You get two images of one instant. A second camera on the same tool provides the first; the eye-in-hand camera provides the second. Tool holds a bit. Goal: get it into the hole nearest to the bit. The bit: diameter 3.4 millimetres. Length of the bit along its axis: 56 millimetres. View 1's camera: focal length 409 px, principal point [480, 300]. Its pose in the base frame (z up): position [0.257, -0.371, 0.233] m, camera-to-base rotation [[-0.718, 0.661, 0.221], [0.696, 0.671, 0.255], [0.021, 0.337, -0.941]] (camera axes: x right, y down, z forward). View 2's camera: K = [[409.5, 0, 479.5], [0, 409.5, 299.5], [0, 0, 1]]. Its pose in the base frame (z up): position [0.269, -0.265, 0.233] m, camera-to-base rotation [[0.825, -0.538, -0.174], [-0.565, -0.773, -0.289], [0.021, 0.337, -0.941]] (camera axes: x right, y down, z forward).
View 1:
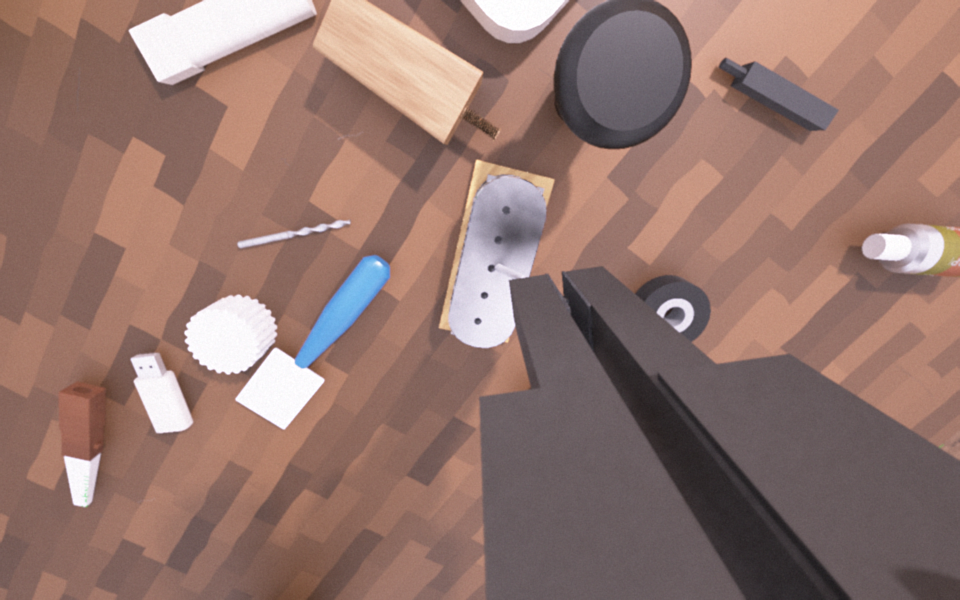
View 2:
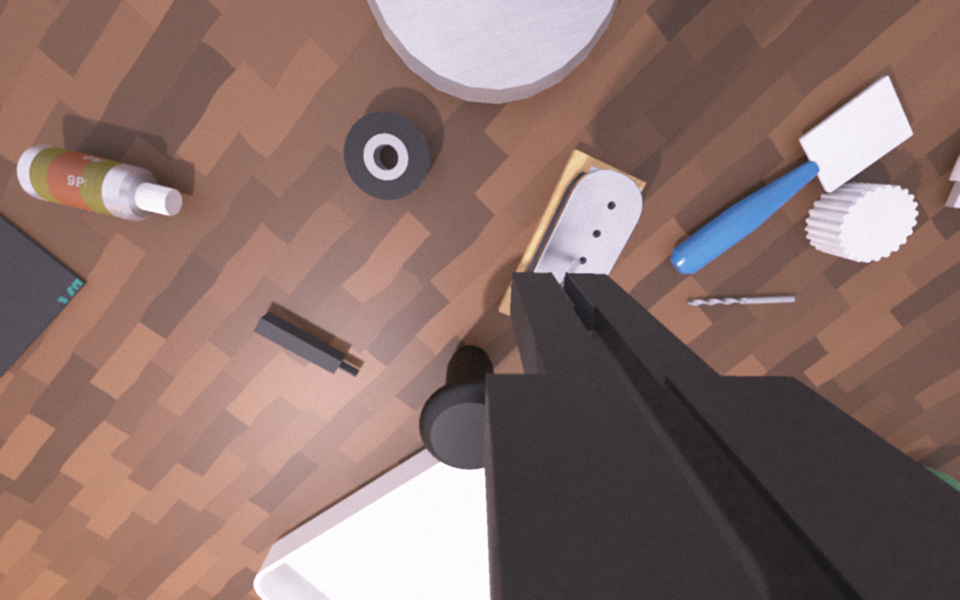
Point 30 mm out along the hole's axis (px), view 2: [603, 280]
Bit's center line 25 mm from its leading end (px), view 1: [524, 280]
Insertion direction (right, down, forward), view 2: [-0.02, -0.34, 0.94]
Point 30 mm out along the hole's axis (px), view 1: [495, 289]
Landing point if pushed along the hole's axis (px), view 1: [498, 266]
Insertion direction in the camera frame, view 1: [-0.02, -0.34, 0.94]
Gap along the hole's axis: 1.3 mm
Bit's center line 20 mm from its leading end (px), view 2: [570, 273]
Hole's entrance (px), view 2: [582, 260]
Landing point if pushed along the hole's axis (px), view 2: [575, 261]

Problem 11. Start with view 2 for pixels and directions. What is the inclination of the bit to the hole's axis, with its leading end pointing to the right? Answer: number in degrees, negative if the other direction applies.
+20

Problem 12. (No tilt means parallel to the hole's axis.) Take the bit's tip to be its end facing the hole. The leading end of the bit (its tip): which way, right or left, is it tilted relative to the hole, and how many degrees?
Right, 20°
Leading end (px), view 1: [498, 267]
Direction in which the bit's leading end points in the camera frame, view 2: [0.33, -0.31, 0.89]

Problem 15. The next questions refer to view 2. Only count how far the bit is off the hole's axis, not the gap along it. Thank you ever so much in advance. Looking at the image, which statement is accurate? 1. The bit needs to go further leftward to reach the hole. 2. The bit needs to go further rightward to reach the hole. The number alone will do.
2

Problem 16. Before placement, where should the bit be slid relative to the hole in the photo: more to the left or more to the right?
It should be slid more to the right.
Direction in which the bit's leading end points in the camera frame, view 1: [-0.36, -0.27, 0.89]
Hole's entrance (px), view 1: [491, 268]

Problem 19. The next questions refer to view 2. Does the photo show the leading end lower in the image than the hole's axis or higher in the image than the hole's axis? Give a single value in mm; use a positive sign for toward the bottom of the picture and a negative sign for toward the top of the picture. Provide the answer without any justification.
+0.2
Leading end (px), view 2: [576, 261]
